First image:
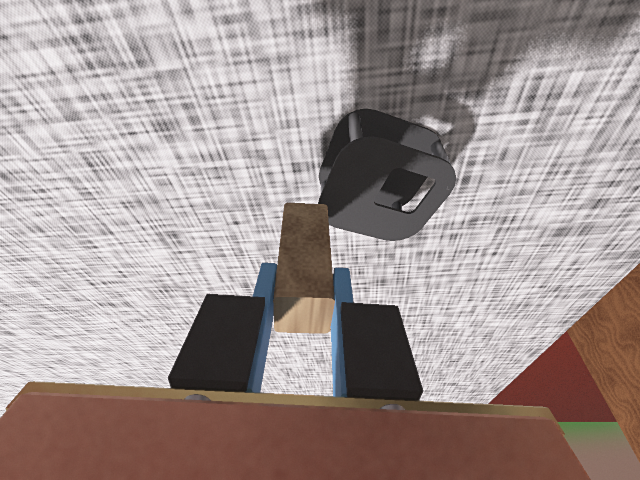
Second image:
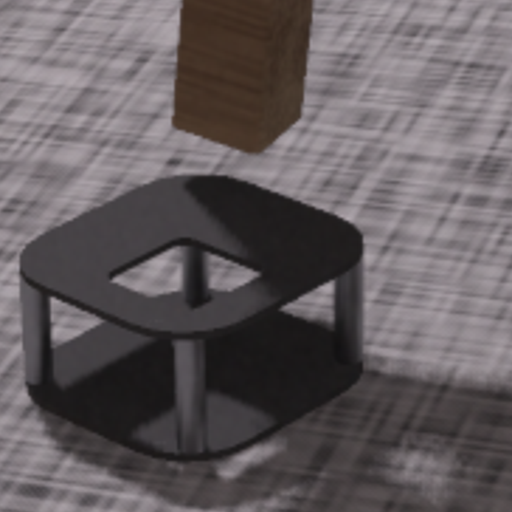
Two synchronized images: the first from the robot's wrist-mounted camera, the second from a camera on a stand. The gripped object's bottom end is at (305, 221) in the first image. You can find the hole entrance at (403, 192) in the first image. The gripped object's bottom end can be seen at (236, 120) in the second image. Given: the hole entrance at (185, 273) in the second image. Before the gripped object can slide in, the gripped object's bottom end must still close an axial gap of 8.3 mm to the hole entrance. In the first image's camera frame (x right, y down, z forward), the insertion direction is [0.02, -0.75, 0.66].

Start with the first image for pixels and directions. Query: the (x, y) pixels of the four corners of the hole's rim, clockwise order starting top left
(394, 166), (439, 180), (412, 215), (371, 204)

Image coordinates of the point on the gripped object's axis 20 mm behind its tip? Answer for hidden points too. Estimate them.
(304, 253)

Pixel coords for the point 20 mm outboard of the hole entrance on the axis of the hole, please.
(412, 226)

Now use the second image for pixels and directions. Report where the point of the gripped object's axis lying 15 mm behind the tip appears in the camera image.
(244, 42)

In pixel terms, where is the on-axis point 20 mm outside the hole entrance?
(182, 161)

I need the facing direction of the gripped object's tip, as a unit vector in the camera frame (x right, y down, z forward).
[-0.04, 0.79, 0.61]

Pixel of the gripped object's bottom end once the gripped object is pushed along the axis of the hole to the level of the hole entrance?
(237, 164)

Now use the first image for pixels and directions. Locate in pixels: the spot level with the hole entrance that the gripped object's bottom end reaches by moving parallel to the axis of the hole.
(306, 207)

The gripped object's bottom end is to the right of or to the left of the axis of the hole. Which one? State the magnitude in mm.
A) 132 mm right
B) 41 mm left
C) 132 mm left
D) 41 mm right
B

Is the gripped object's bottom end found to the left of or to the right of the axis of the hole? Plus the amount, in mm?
left, 41 mm

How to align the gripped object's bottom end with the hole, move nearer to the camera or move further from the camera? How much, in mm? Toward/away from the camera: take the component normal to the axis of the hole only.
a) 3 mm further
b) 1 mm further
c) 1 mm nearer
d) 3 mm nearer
d

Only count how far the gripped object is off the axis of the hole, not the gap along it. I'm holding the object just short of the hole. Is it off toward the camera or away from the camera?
It's off away from the camera.

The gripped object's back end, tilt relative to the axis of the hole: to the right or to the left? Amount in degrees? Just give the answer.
right, 4 deg

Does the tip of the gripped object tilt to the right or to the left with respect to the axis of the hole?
left

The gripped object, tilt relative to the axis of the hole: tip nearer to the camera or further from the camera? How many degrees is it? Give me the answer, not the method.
further, 7 deg

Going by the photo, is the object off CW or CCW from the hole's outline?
It's off 14° CCW.

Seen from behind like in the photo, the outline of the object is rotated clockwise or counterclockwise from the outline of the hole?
counterclockwise
